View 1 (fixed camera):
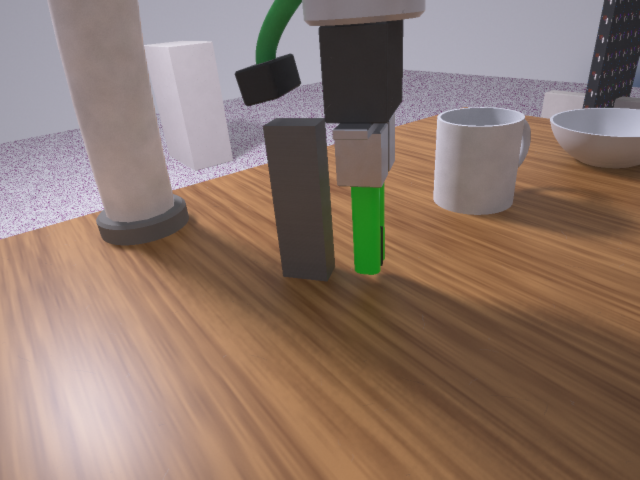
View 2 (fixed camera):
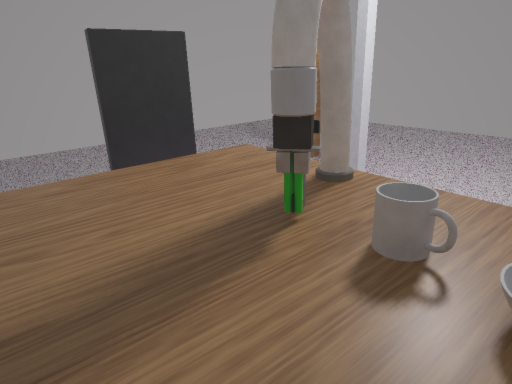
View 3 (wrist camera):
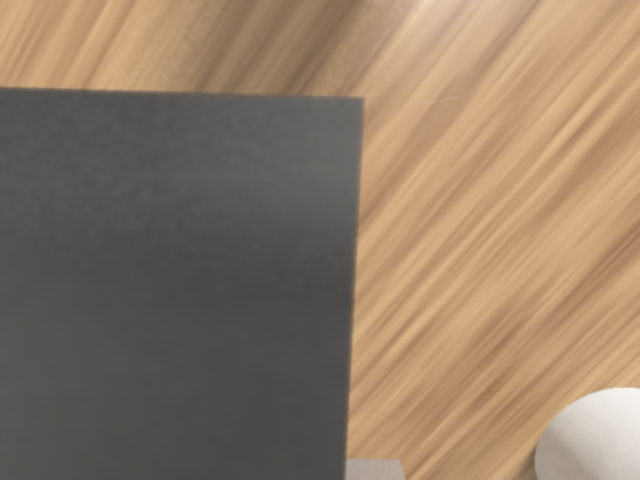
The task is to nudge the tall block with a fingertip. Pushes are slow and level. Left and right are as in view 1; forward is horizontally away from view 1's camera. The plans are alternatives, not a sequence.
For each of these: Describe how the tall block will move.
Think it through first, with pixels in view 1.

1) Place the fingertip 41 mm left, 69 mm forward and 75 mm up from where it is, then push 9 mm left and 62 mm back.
Center of mass: (302, 203)
Path: (310, 147) to (296, 173)
The push is 89 mm up, and the edge of the base is 12 mm past the center of mass.
Tipping takes table friction over about 0.1, and most tables have more.
Answer: It starts to tip over.

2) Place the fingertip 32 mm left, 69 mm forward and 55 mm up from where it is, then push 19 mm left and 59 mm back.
Center of mass: (302, 203)
Path: (323, 169) to (298, 197)
The push is 69 mm up, and the edge of the base is 11 mm past the center of mass.
Tipping takes table friction over about 0.2, and most tables have more.
Answer: It starts to tip over.
